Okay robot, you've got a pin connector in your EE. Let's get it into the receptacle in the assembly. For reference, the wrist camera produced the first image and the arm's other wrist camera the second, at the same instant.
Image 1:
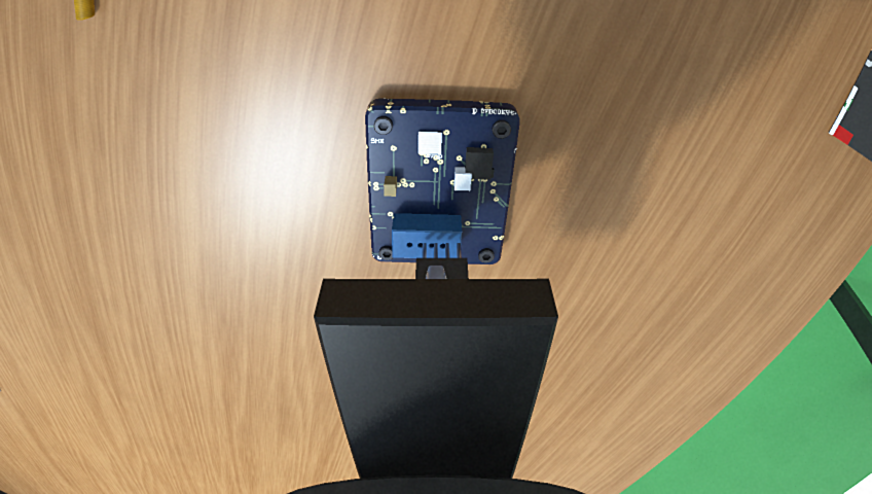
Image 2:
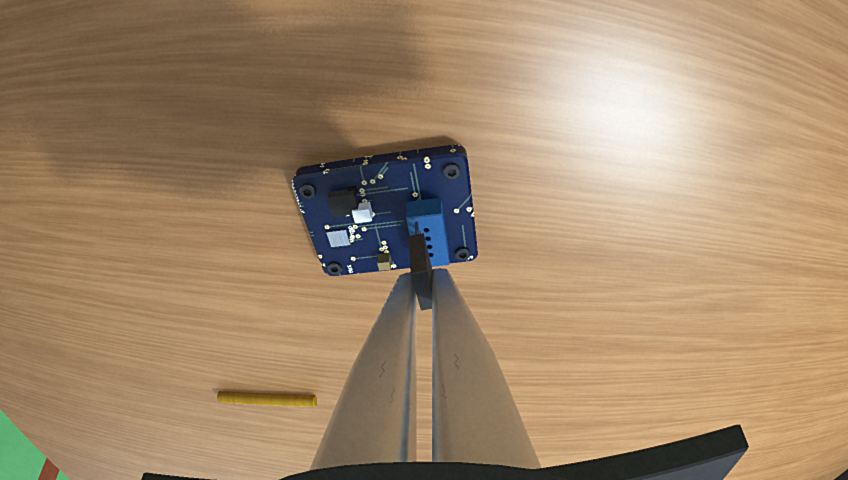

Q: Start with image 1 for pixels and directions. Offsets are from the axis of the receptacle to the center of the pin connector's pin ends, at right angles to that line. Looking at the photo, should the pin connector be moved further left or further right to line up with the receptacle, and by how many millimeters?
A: Further left, 4.8 mm

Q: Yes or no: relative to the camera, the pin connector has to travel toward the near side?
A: No
